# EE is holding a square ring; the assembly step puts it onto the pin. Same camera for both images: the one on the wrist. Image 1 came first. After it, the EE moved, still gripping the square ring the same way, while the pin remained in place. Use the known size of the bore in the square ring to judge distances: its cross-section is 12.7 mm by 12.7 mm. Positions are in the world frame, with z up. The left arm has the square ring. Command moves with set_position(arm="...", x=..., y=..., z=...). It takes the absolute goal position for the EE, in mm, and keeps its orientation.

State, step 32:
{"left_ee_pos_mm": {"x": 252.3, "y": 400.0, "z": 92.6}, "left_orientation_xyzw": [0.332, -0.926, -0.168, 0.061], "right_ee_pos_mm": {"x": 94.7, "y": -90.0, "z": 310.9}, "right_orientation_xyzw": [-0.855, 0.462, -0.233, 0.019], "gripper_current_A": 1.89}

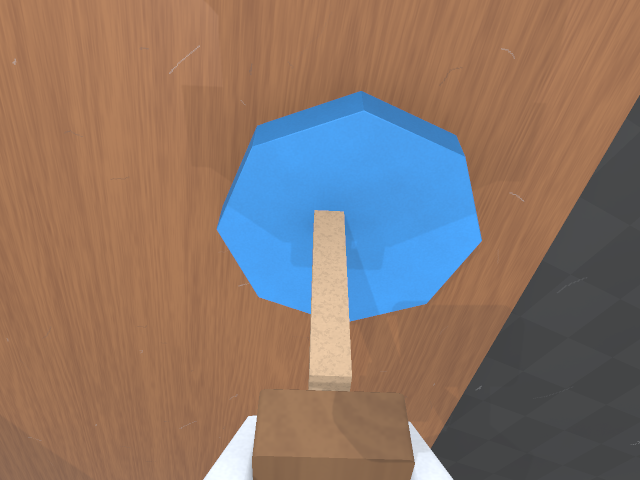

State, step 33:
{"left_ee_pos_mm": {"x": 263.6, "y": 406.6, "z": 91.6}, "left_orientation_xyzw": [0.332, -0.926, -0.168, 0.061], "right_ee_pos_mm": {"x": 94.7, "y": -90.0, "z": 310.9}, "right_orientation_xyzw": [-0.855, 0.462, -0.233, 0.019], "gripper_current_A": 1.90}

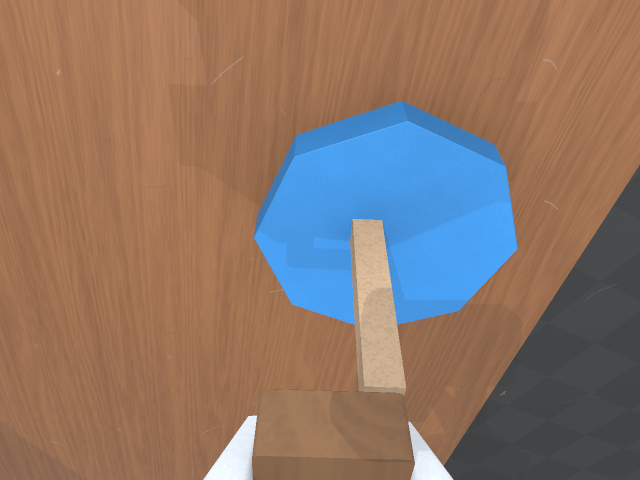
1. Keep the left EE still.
set_position(arm="left", x=263.6, y=406.6, z=91.6)
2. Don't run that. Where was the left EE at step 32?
{"x": 252.3, "y": 400.0, "z": 92.6}
